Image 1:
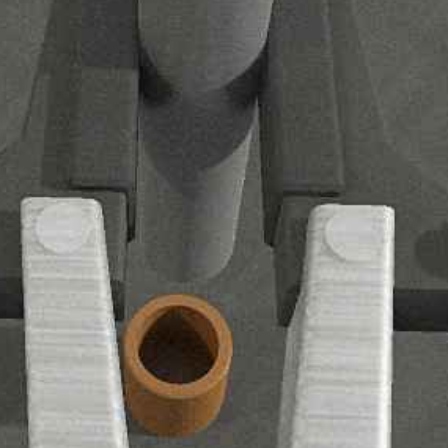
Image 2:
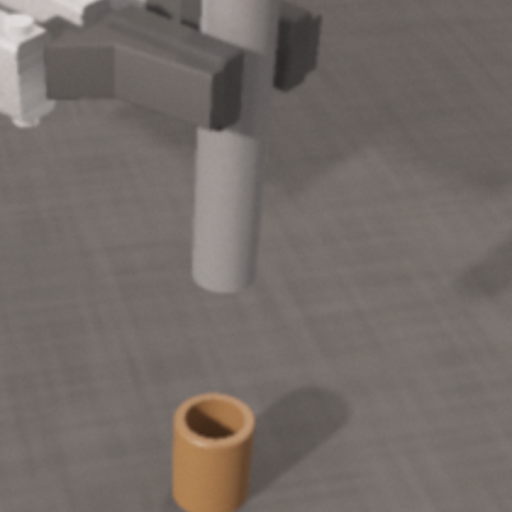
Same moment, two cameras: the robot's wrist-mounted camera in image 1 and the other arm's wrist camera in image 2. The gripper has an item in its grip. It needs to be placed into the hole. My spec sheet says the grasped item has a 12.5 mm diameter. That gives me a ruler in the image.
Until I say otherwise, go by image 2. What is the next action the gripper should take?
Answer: It's lined up and straight, so push it straight in.
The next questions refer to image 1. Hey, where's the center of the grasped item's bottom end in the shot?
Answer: [186, 239]
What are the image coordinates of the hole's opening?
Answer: [177, 343]
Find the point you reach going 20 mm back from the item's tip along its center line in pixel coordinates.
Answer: [192, 163]
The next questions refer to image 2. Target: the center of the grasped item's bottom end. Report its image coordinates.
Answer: [224, 273]
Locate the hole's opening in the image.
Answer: [214, 419]
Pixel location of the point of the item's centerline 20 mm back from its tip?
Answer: [230, 178]
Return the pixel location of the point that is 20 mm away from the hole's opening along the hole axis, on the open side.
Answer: [219, 344]
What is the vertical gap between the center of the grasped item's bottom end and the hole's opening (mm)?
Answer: 37.2
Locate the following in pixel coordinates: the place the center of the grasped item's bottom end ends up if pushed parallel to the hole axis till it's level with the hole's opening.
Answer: [215, 420]
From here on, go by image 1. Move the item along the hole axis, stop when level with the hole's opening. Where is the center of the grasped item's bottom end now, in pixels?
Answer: [179, 341]
